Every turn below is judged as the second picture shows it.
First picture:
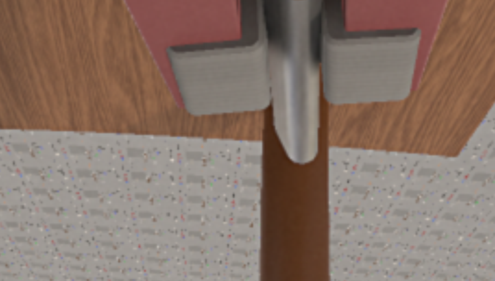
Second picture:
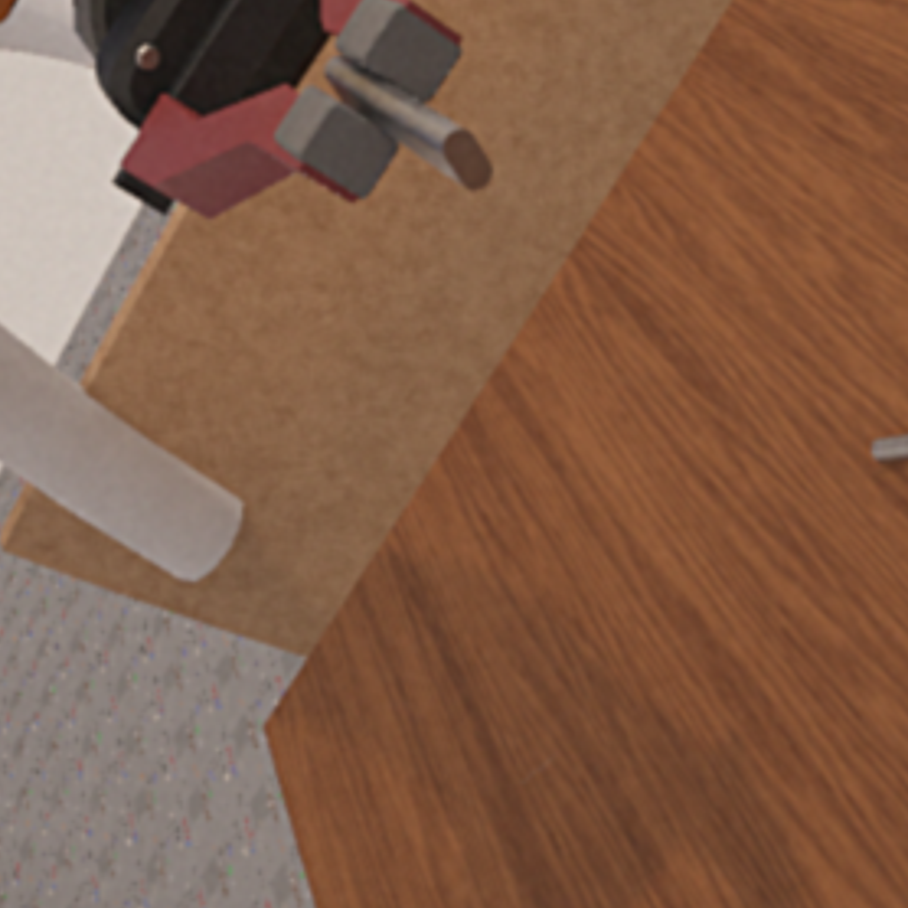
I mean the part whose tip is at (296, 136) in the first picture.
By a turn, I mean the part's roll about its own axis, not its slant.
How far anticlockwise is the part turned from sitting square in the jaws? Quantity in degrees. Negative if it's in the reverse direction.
-21

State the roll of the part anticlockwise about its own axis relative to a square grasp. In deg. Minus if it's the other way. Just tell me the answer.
-21
